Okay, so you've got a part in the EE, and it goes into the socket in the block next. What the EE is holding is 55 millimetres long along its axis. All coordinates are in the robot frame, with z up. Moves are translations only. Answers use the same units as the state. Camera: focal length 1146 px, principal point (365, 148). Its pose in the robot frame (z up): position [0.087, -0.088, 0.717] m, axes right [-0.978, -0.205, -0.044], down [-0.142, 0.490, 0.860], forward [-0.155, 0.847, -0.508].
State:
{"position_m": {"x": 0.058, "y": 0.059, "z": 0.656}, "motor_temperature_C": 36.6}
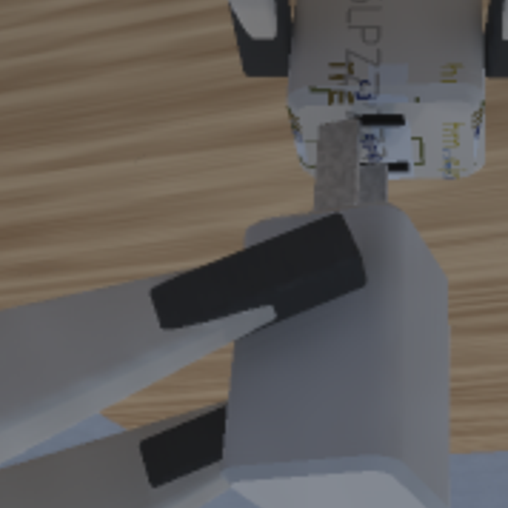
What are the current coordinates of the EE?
{"x": 0.058, "y": 0.059, "z": 0.656}
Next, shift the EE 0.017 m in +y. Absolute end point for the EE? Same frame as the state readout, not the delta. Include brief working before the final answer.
Now at {"x": 0.058, "y": 0.059, "z": 0.656}
Move by {"x": 0.000, "y": 0.017, "z": 0.000}
x: 0.058 + 0.000 = 0.058
y: 0.059 + 0.017 = 0.076
z: 0.656 + 0.000 = 0.656
Final answer: {"x": 0.058, "y": 0.076, "z": 0.656}
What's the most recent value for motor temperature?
36.6 C
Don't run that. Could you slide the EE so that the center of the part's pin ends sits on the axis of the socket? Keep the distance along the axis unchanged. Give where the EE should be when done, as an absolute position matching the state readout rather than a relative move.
{"x": 0.053, "y": 0.061, "z": 0.656}
